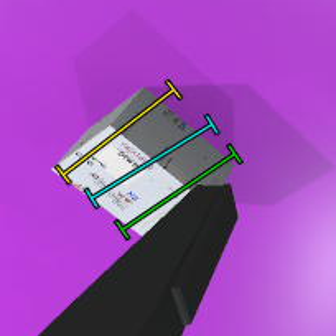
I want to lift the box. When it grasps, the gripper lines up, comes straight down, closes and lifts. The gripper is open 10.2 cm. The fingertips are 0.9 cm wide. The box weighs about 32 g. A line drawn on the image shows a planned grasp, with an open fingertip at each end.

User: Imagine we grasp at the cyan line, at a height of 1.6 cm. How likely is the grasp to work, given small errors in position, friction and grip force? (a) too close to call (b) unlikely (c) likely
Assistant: c
